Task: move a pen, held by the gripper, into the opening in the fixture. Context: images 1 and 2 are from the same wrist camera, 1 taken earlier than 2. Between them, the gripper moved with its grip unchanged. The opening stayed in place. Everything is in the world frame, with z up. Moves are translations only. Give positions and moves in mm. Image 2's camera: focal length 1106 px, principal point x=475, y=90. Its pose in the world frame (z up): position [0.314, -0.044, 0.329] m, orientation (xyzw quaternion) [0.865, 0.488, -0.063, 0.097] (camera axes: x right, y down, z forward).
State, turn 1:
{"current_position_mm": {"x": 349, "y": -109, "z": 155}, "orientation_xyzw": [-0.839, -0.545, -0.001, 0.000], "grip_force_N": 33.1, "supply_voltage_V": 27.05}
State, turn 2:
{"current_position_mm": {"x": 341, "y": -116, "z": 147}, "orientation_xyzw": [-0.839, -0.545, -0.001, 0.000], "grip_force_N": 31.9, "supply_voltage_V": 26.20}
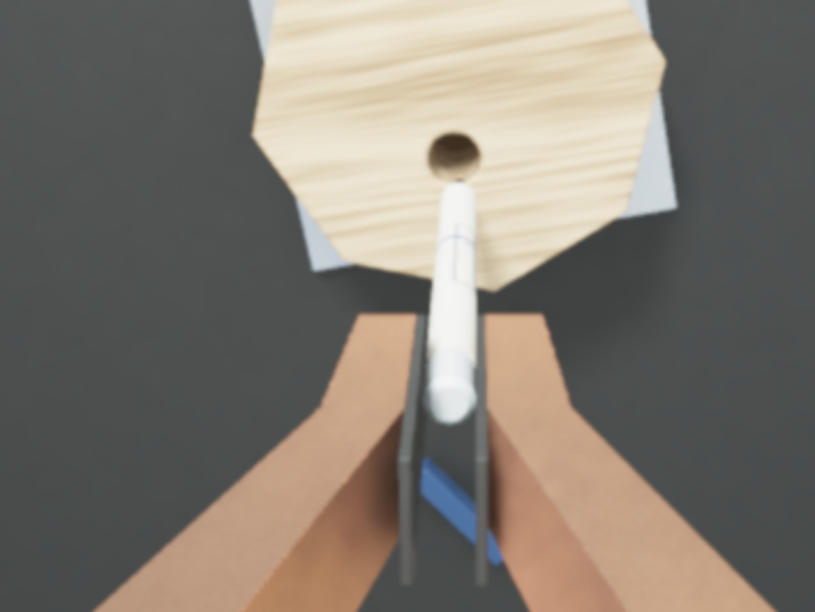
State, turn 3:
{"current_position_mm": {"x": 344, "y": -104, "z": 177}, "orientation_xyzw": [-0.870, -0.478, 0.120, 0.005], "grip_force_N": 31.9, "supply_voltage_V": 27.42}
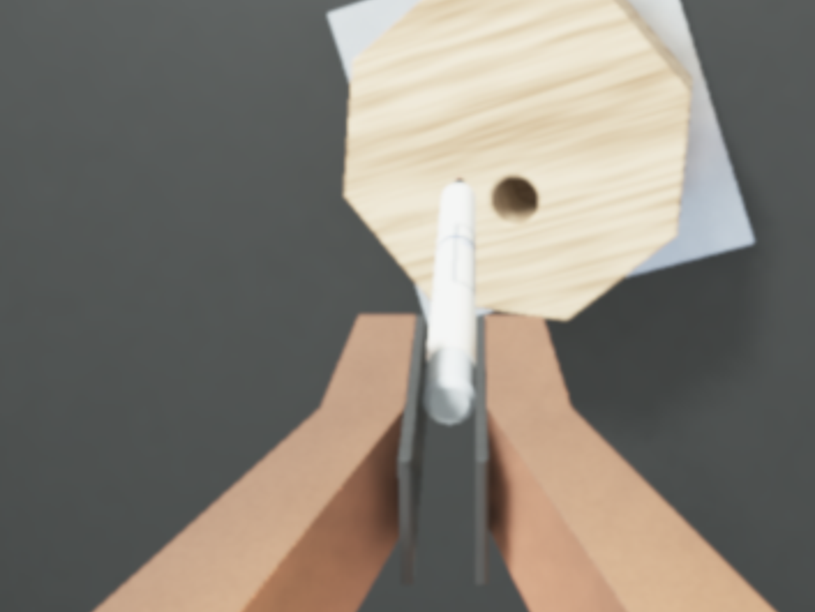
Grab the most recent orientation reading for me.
[-0.870, -0.478, 0.120, 0.005]
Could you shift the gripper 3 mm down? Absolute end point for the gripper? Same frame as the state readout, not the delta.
{"x": 344, "y": -104, "z": 174}
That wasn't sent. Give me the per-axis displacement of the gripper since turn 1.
{"x": -5, "y": 5, "z": 22}
